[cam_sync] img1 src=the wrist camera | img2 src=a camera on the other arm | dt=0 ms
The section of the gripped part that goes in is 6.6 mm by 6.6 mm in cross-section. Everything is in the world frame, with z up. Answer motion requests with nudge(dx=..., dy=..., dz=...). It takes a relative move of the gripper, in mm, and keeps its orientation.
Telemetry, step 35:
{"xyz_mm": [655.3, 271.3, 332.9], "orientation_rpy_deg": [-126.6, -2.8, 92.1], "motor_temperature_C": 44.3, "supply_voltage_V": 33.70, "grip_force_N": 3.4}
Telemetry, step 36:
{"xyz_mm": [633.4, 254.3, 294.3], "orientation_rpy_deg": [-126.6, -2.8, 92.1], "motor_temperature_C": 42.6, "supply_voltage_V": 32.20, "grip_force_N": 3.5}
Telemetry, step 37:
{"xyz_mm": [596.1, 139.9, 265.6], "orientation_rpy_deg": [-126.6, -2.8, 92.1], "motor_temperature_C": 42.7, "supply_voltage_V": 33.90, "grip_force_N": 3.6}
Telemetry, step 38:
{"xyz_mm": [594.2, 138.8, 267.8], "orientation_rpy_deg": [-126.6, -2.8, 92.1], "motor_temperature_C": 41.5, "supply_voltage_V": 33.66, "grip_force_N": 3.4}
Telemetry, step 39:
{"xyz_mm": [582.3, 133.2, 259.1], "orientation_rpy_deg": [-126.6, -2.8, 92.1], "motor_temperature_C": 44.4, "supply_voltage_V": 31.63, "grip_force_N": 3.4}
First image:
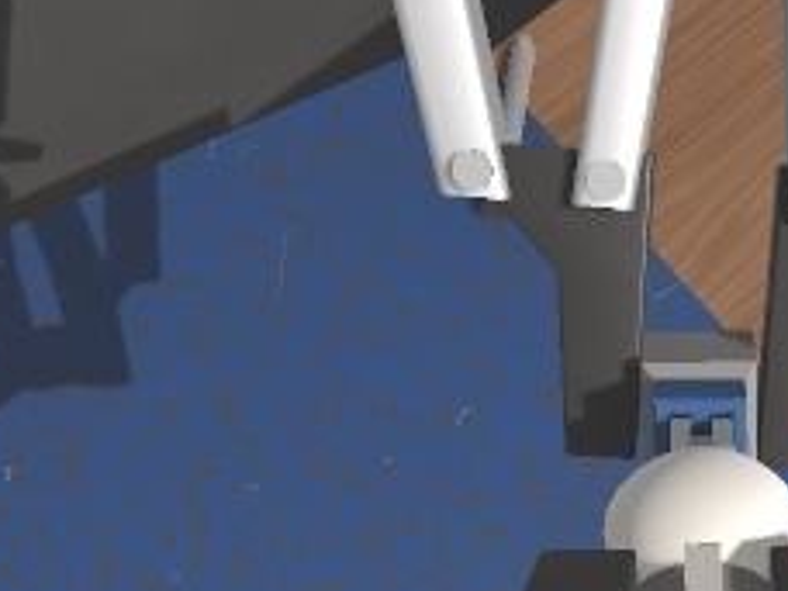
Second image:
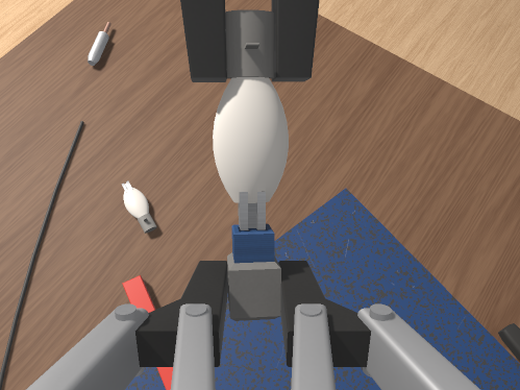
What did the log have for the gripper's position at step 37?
[596.1, 139.9, 265.6]
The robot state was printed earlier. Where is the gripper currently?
[582.3, 133.2, 259.1]
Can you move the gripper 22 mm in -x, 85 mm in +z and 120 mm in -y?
nudge(dx=-22.0, dy=-120.0, dz=85.0)
